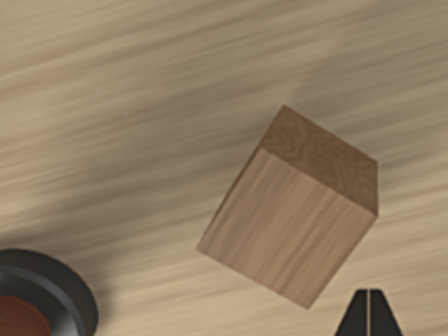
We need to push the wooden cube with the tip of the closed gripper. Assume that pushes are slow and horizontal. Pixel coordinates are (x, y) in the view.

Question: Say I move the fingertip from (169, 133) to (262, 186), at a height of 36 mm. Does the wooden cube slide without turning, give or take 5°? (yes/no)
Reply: yes

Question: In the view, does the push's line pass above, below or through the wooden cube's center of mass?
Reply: Through it

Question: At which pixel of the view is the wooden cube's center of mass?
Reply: (295, 201)

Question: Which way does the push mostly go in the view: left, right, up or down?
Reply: right
